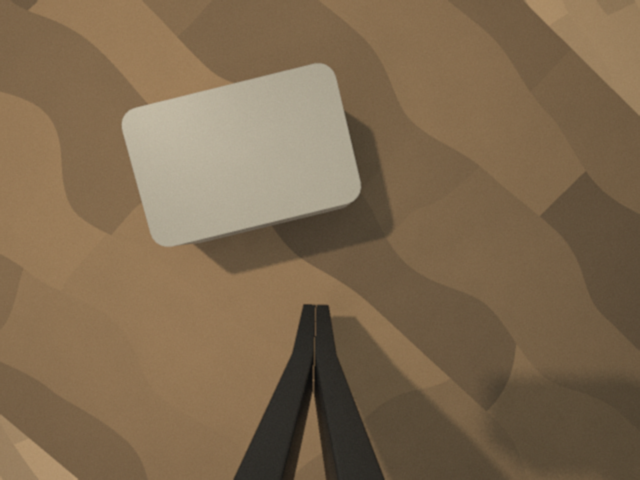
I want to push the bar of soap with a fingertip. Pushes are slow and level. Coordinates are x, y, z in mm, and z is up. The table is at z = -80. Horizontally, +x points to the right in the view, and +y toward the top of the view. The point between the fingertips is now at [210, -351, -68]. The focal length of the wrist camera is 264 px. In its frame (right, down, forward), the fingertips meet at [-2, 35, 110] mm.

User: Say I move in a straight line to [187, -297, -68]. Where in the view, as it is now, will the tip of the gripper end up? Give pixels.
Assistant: [260, 192]

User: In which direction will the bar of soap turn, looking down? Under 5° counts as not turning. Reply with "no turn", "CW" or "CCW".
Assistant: no turn
